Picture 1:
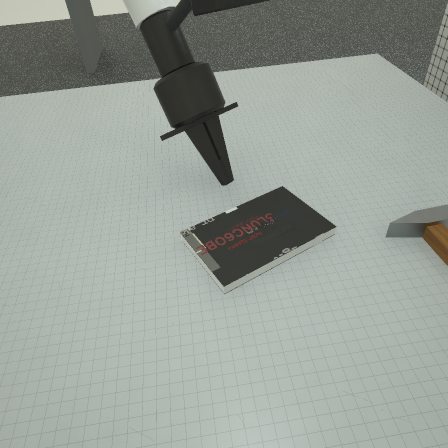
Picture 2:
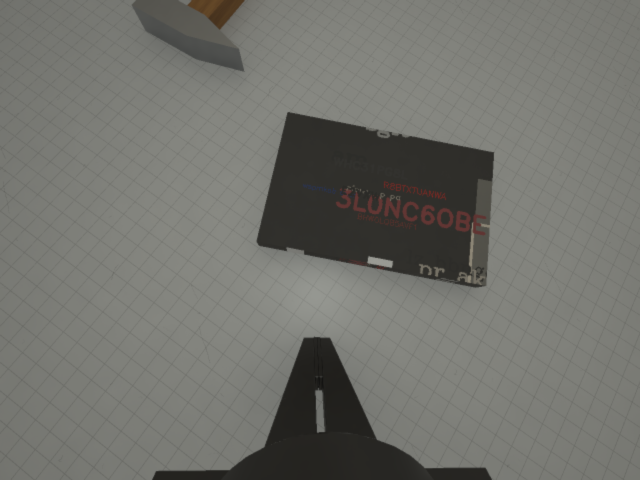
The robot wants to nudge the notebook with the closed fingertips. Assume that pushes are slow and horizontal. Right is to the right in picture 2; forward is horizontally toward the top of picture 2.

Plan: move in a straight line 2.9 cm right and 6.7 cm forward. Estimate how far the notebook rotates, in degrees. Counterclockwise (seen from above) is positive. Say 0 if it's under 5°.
0
